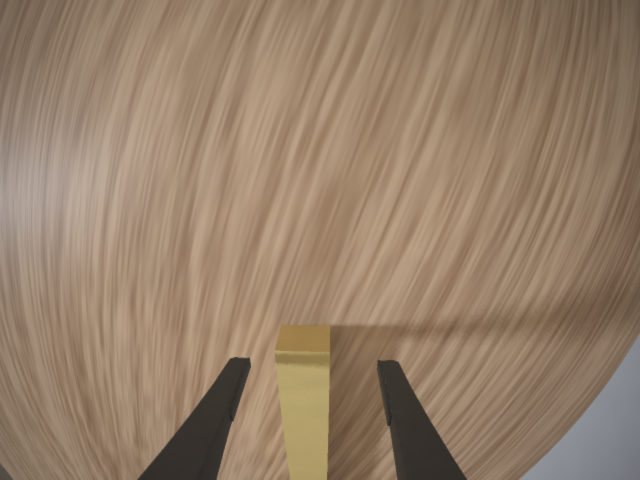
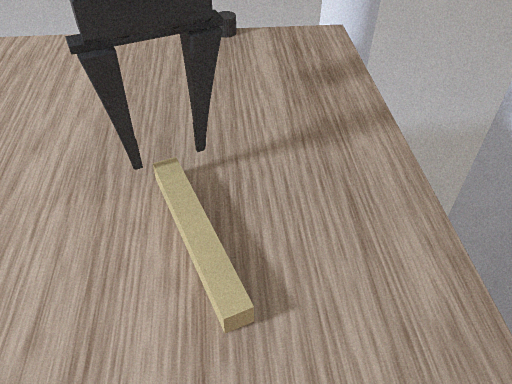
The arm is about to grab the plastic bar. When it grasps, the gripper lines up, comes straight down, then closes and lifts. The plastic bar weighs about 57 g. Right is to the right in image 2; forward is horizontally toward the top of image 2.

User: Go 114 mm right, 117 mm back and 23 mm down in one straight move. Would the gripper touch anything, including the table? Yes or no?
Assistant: Yes
